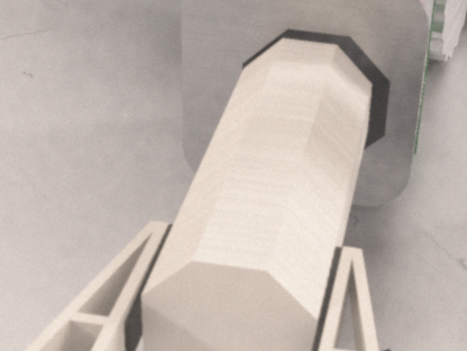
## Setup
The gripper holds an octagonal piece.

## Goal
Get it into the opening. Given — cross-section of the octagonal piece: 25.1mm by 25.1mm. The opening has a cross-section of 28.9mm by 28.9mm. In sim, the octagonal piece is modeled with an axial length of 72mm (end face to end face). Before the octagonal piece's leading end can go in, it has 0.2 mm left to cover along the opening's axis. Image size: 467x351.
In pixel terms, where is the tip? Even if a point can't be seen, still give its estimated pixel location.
[306, 100]
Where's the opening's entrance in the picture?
[314, 100]
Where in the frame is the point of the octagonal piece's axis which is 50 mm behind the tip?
[257, 246]
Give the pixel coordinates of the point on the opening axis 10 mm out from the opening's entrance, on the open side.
[306, 124]
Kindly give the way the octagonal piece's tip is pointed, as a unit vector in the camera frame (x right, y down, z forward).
[0.12, -0.55, 0.83]
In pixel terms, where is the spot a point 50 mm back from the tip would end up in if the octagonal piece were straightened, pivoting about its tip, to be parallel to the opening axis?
[258, 246]
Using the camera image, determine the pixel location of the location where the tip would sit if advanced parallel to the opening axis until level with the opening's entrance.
[306, 99]
